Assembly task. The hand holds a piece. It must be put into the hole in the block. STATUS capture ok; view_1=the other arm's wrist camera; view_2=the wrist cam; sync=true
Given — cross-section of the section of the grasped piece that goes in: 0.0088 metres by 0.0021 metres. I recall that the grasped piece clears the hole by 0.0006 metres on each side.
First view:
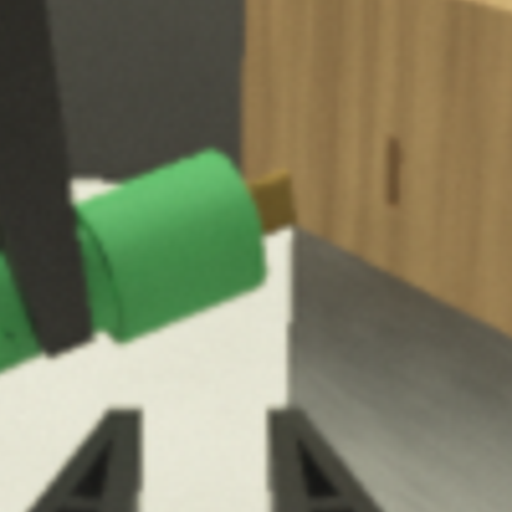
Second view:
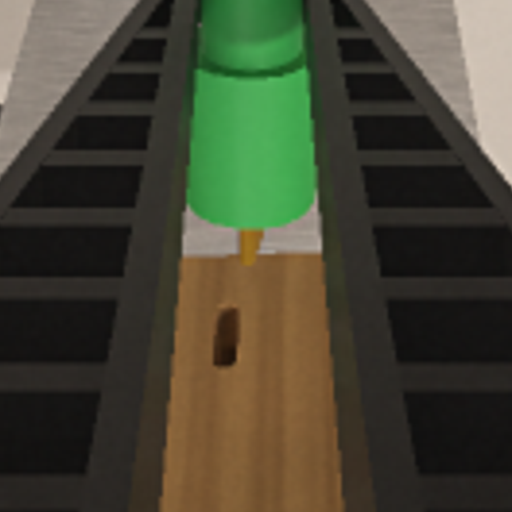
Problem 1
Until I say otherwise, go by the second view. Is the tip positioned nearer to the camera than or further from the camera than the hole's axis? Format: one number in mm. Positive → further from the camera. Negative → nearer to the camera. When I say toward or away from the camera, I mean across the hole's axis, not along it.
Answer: 2.0
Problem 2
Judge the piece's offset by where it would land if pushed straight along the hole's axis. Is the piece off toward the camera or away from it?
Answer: away
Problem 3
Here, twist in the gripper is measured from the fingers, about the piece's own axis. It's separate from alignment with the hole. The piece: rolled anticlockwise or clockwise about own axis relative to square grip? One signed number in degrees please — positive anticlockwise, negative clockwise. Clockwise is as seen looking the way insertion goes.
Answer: -11
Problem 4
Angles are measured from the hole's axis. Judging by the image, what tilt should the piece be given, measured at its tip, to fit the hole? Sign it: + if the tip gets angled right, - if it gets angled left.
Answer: 6°
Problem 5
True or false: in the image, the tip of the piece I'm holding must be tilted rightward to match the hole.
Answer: True
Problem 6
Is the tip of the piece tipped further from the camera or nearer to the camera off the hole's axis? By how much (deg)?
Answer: Nearer, 14°
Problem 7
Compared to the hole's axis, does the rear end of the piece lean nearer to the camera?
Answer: No
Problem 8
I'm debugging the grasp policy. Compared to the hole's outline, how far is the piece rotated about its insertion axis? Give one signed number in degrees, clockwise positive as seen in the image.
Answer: 9°
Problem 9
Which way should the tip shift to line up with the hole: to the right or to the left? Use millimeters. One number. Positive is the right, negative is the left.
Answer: -4.9
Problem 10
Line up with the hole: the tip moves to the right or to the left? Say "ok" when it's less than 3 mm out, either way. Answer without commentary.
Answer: Left
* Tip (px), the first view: [290, 197]
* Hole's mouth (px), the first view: [391, 174]
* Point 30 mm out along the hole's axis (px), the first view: [195, 205]
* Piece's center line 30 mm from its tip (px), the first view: [86, 279]
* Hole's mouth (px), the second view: [225, 334]
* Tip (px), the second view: [252, 247]
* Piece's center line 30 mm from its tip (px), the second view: [252, 37]
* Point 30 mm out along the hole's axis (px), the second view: [204, 166]
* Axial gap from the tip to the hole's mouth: 13.0 mm
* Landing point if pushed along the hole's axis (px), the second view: [259, 316]
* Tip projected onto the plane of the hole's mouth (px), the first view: [371, 184]
